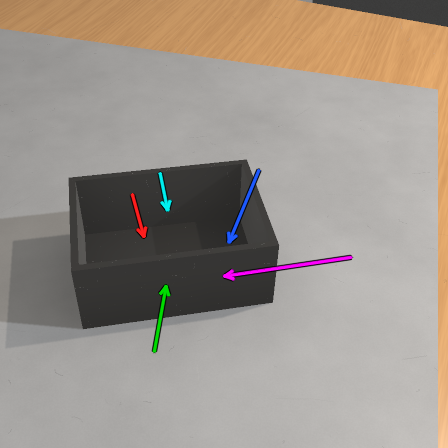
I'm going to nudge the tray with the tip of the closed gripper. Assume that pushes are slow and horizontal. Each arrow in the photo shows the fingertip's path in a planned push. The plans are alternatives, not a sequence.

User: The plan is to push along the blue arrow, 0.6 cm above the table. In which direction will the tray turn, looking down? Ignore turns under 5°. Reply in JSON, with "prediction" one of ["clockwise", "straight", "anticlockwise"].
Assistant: {"prediction": "clockwise"}

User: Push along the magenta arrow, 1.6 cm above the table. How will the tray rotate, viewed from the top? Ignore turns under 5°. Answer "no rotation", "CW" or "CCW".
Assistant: CW

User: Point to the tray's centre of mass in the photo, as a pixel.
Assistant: [169, 245]
